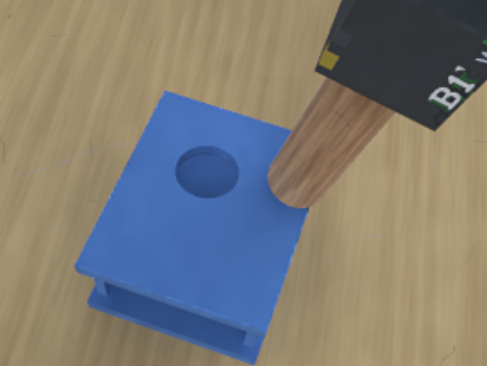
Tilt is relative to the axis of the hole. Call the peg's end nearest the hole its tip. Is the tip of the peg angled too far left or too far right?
Too far left
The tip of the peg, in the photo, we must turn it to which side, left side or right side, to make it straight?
right
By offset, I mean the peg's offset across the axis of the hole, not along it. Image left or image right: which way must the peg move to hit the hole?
Image left
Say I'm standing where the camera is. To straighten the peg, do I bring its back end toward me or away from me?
Away
